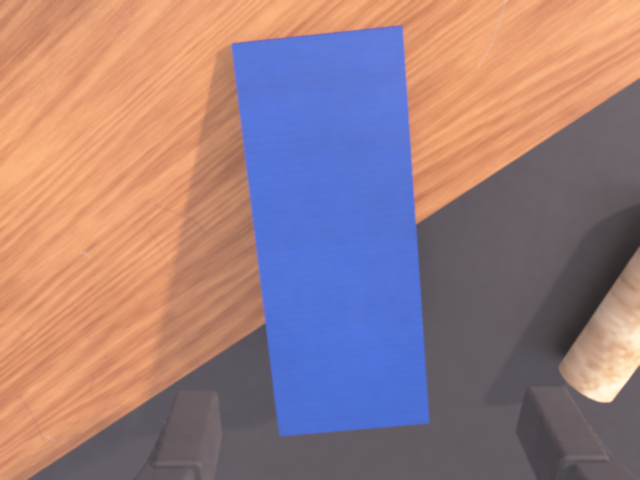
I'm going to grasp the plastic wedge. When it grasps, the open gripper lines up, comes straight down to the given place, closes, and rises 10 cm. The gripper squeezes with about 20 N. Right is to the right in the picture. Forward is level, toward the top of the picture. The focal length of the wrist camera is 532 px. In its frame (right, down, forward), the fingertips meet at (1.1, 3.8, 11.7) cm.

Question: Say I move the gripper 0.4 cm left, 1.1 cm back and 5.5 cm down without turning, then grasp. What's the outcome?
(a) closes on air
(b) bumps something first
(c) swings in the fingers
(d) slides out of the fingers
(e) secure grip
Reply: e

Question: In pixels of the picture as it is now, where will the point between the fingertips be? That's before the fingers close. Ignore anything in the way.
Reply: (339, 311)
